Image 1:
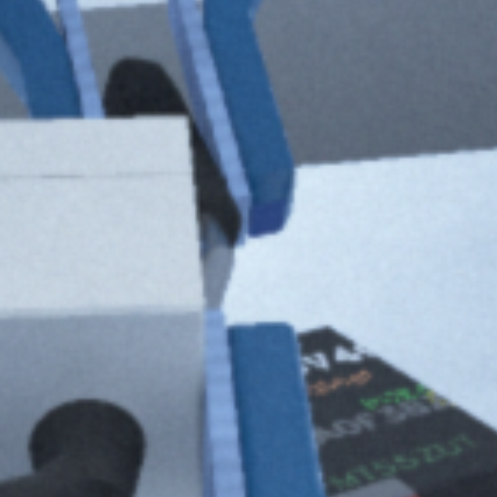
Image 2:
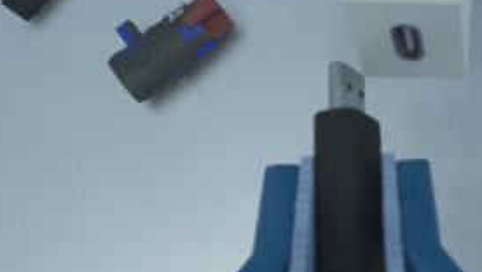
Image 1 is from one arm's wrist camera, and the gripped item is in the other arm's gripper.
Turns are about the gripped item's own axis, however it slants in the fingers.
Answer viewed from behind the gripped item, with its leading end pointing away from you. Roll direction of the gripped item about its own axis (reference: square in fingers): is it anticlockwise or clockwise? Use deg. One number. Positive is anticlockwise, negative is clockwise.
24.8

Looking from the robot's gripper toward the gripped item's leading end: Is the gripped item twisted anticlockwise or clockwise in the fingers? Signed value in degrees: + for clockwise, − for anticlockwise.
-24.8

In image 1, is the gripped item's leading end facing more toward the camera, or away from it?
toward

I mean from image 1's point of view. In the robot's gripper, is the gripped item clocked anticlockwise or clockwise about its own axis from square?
clockwise
